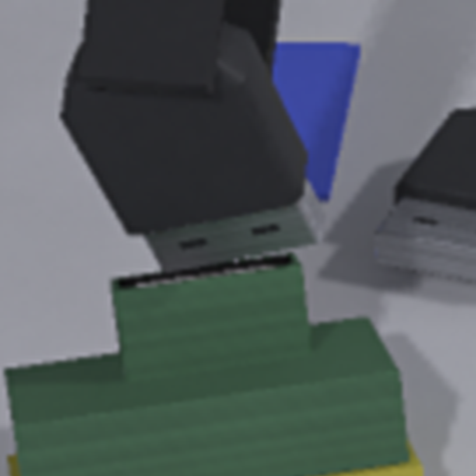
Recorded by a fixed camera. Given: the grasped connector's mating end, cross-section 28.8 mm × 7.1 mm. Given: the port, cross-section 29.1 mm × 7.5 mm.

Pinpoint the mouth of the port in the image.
(205, 271)
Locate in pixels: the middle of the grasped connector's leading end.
(243, 243)
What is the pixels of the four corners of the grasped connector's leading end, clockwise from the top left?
(165, 242), (326, 211), (323, 243), (161, 275)
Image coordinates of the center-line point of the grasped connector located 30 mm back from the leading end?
(175, 116)
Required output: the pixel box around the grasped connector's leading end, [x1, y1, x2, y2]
[161, 211, 326, 275]
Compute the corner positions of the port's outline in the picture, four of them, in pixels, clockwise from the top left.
(116, 278), (289, 253), (294, 264), (119, 289)
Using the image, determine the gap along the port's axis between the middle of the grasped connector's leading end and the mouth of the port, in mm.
3.8 mm
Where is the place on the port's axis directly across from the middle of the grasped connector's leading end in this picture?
(202, 249)
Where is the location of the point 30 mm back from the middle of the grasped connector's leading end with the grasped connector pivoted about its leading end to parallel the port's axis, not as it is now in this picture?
(220, 59)
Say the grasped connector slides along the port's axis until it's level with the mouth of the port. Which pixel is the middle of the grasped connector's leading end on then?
(246, 265)
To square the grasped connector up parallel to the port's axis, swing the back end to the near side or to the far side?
Far side
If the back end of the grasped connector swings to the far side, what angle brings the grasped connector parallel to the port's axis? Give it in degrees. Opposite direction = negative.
31
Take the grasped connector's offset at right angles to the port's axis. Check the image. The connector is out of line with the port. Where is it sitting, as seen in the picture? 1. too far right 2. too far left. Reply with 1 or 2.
1
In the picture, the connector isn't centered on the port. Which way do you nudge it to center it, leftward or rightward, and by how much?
Leftward, 6.8 mm
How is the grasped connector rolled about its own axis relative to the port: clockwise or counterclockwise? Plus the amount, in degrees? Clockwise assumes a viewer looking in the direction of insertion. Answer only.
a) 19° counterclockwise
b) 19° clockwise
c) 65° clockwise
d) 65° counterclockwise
b
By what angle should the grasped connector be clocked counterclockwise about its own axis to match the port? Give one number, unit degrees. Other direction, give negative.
19
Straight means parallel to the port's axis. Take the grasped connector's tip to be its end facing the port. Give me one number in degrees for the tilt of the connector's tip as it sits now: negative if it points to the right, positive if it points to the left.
-16°
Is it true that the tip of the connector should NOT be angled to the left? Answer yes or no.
no
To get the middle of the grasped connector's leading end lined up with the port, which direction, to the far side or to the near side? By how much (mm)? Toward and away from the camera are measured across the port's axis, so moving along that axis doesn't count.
Can't tell exactly from this view: probably between 3.0 mm to the near side and 7.0 mm to the far side. I'd look again from closer, or from another side.
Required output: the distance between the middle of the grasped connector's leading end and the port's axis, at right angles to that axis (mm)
6.9 mm
